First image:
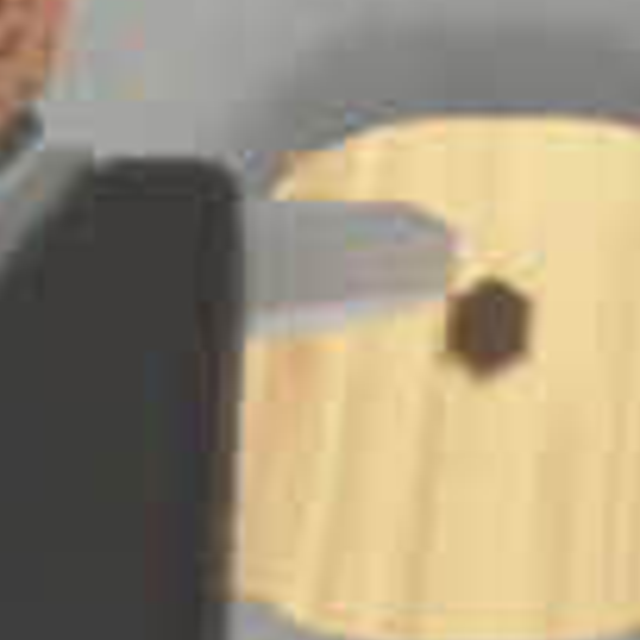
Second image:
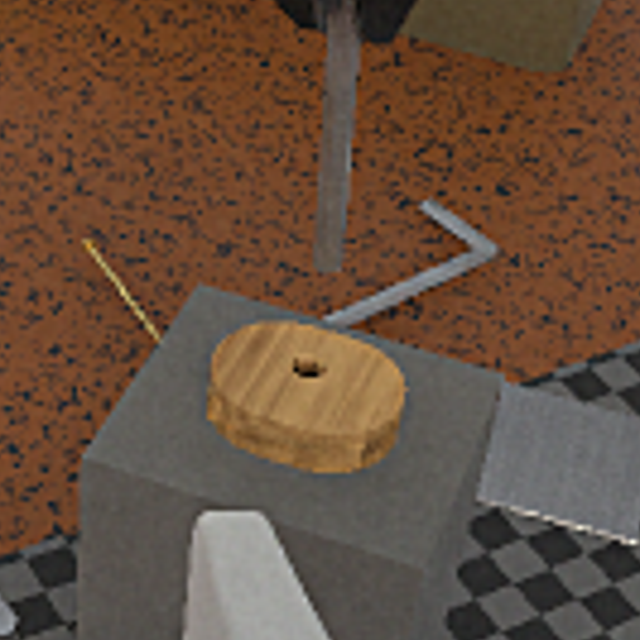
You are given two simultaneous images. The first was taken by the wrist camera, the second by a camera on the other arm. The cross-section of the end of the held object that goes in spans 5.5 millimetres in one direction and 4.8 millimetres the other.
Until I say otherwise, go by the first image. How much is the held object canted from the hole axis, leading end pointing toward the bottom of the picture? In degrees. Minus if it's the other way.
0
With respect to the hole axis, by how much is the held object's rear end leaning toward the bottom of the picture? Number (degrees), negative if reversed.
0
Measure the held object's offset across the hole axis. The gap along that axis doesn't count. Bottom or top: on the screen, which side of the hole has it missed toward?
top
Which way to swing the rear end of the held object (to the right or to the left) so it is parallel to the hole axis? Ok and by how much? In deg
Right, 3°
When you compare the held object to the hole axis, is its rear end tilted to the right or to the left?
Left
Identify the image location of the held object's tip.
(412, 260)
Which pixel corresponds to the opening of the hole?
(484, 324)
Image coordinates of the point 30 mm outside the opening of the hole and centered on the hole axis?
(356, 351)
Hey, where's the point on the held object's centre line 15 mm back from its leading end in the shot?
(319, 266)
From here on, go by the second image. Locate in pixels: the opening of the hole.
(308, 366)
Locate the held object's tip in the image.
(327, 266)
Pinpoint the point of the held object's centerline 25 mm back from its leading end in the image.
(336, 149)
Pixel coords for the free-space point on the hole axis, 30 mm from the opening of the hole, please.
(326, 236)
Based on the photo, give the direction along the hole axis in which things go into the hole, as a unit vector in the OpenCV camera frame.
[-0.01, 0.77, 0.63]
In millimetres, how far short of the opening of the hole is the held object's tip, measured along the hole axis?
20.8 mm
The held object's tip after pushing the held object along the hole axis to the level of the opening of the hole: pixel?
(315, 354)
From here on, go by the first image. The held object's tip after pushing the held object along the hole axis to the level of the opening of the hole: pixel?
(491, 255)
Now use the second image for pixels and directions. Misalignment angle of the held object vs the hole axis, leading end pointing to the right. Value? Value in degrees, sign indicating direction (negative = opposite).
+3
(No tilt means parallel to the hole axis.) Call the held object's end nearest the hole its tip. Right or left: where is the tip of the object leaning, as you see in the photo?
right
